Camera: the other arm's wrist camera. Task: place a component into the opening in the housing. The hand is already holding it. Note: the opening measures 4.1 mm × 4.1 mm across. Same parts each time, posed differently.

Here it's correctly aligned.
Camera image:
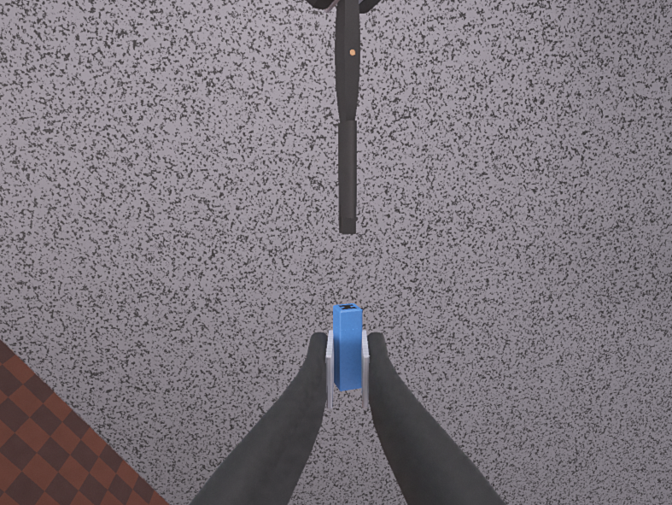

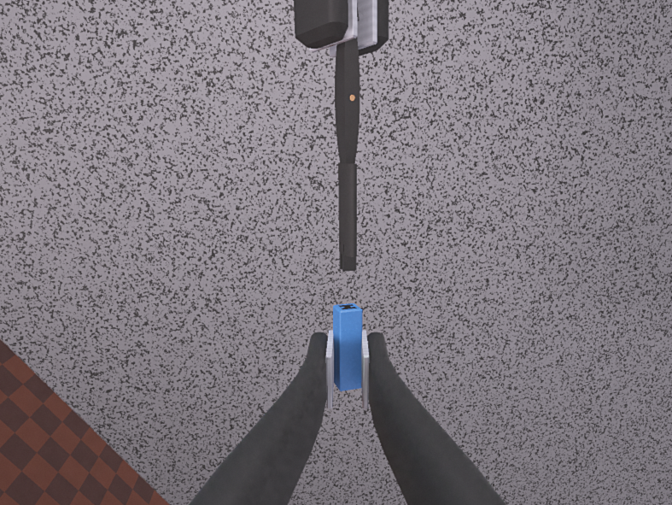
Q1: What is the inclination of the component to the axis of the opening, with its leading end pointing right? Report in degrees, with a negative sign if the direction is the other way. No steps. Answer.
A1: 0
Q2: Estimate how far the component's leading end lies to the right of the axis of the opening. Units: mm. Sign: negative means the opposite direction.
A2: +0.1
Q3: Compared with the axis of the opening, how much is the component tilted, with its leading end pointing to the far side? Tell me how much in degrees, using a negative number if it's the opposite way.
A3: +2
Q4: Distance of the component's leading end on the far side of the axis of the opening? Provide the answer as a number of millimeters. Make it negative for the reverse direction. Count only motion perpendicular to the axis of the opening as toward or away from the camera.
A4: -0.1

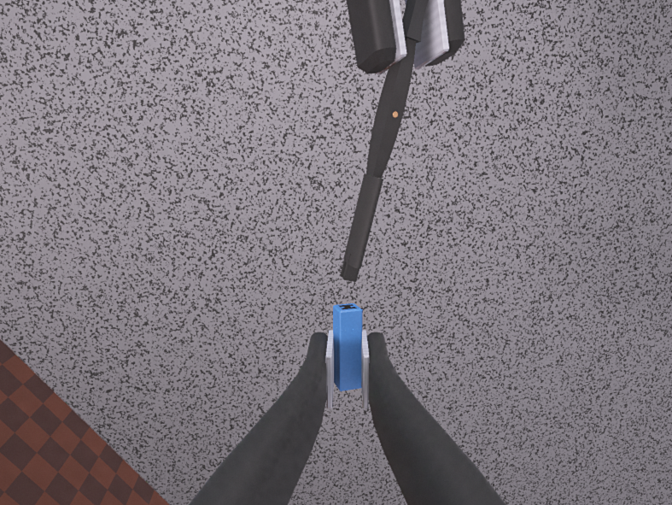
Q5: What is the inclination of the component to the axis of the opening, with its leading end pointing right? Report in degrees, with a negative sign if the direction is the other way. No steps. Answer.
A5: -14
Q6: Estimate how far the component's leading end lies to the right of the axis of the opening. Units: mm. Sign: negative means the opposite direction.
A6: +0.2
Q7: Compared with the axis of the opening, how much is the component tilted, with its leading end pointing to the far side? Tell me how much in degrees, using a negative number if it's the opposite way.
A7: +2
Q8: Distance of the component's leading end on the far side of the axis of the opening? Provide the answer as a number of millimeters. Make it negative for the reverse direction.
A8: -1.4

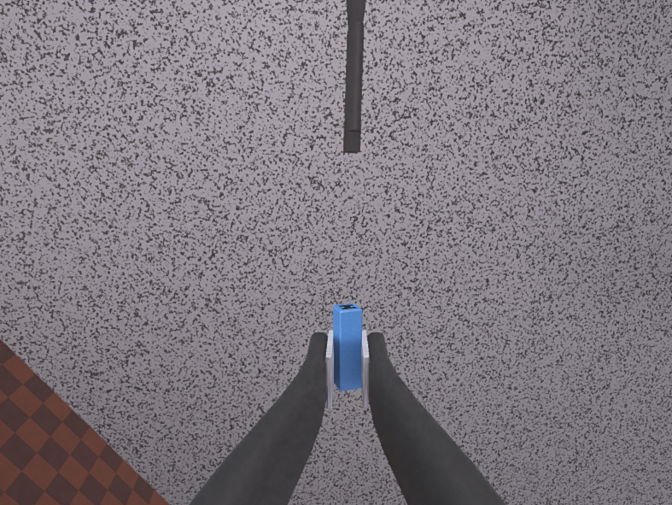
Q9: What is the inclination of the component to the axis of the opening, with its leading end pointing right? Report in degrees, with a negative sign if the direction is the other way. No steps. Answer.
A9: -2
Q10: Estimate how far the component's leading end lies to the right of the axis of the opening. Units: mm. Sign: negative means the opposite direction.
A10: +1.1
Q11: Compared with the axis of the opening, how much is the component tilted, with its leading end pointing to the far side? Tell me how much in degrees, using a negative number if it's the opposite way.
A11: -5
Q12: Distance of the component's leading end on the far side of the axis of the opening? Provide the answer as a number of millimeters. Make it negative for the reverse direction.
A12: -2.7

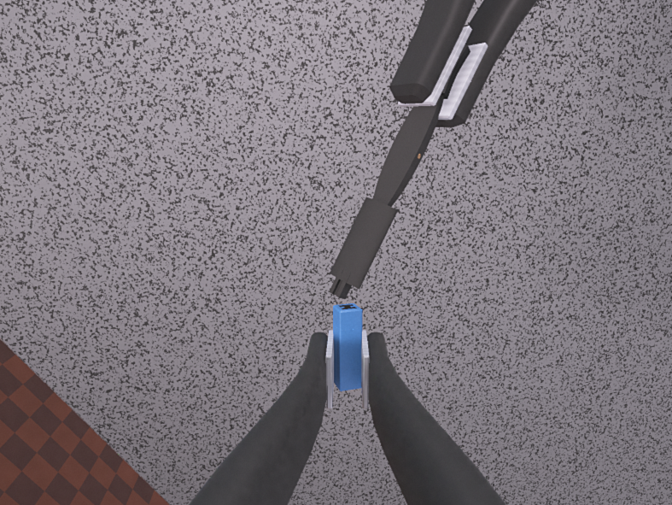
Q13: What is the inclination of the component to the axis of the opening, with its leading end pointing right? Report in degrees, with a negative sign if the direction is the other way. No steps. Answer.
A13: -26
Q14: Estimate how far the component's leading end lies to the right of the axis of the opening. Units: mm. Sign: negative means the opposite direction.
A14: -2.9
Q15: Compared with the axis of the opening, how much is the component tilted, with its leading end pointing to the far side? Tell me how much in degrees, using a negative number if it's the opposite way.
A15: -9
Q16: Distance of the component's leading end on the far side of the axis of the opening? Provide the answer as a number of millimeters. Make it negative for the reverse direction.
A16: -0.9

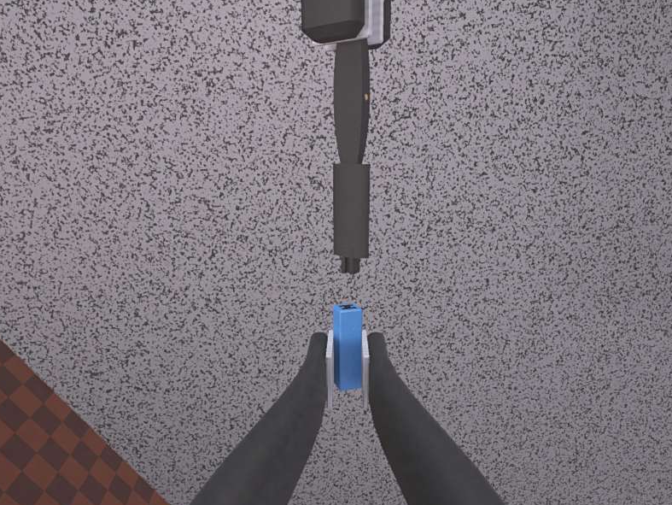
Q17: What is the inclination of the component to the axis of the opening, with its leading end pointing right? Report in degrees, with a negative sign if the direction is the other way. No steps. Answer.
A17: 0
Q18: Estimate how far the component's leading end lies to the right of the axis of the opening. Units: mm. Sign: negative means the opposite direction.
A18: +0.9
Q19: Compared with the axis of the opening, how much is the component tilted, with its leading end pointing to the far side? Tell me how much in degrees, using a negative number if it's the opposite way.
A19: +2
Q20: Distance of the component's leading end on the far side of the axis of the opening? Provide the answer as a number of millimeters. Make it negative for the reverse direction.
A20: -3.4

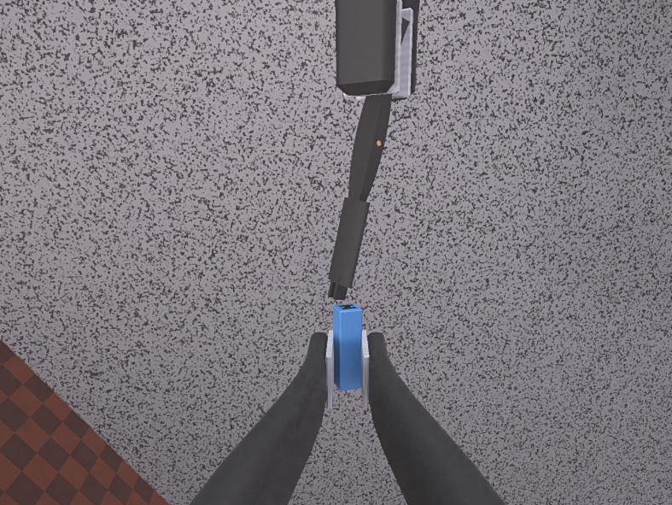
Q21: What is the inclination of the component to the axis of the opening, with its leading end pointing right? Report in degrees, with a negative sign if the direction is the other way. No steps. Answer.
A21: -12
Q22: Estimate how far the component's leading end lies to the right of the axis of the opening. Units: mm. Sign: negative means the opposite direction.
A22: -3.1
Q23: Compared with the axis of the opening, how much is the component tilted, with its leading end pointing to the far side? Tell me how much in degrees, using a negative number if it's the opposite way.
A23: -3
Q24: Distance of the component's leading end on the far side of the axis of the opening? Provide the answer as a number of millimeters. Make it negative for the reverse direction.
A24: +1.9
